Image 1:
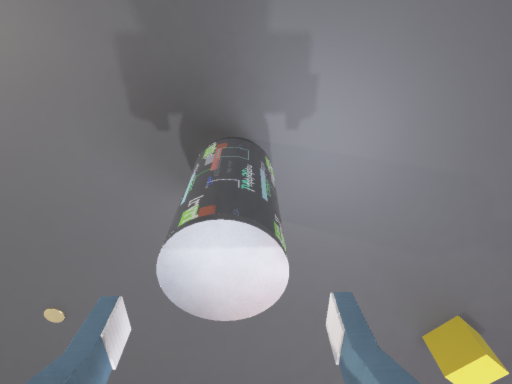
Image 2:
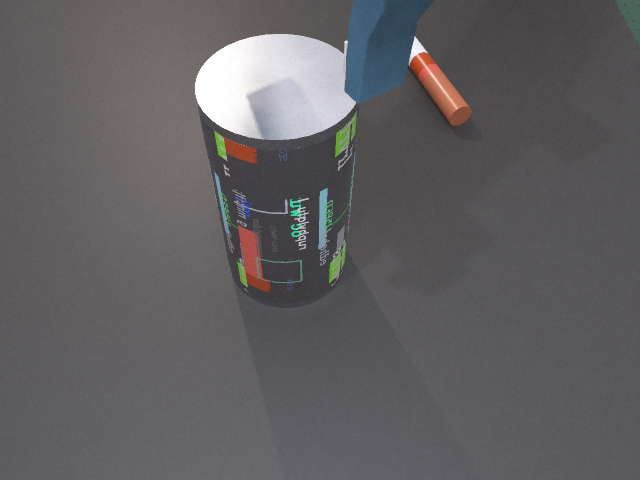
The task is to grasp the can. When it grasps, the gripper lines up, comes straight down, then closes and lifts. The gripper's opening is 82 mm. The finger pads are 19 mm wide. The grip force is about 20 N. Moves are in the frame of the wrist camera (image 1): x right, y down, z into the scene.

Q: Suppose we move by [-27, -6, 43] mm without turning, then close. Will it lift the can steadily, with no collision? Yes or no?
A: No

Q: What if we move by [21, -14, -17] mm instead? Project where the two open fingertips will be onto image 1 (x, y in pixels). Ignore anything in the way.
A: [168, 291] and [398, 287]

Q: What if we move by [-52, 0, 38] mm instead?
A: [58, 285] and [213, 282]

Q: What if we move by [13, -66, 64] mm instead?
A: [191, 165] and [325, 163]
